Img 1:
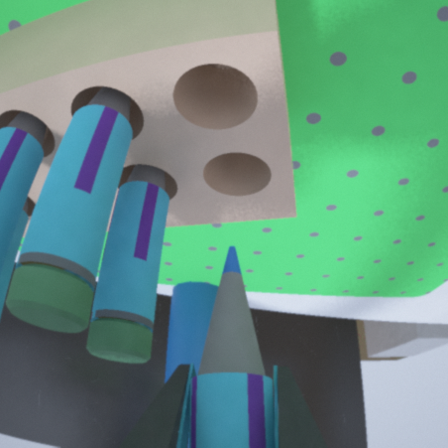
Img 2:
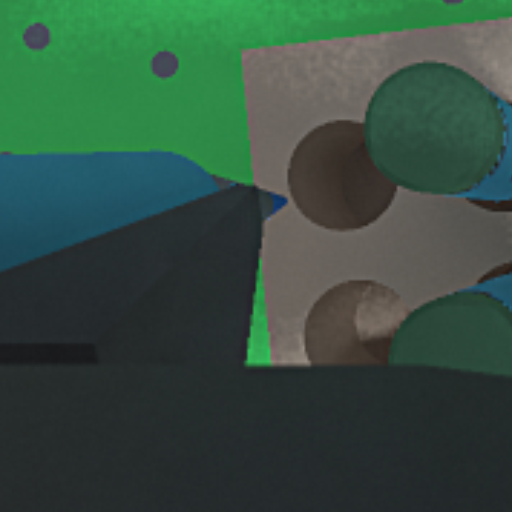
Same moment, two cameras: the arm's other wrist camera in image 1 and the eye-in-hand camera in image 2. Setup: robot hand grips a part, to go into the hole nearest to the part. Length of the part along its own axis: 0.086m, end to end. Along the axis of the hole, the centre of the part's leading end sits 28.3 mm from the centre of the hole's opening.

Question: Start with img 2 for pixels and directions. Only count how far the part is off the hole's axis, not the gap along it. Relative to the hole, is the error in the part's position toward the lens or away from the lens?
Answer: Toward the lens
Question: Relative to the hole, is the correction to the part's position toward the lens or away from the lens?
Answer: Away from the lens
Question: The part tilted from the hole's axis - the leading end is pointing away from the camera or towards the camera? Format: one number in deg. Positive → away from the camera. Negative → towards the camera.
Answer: -1
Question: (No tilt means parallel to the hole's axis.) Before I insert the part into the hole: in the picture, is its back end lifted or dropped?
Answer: Dropped
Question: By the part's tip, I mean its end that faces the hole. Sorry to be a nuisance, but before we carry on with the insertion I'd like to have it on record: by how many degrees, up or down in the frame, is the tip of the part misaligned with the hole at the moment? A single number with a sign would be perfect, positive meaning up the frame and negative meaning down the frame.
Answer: +5°
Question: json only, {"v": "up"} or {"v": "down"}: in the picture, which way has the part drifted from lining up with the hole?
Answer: {"v": "down"}
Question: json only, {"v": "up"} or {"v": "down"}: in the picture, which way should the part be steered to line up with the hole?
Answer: {"v": "up"}
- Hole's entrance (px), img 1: [237, 175]
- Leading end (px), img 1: [232, 247]
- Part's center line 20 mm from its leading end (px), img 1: [231, 320]
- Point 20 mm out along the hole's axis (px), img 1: [235, 230]
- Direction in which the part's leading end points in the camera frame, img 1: [-0.04, -0.77, 0.63]
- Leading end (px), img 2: [282, 201]
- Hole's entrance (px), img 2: [343, 175]
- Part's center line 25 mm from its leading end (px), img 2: [199, 214]
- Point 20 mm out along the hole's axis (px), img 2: [302, 169]
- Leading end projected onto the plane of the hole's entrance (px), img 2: [343, 204]
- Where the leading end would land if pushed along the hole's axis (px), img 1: [235, 164]
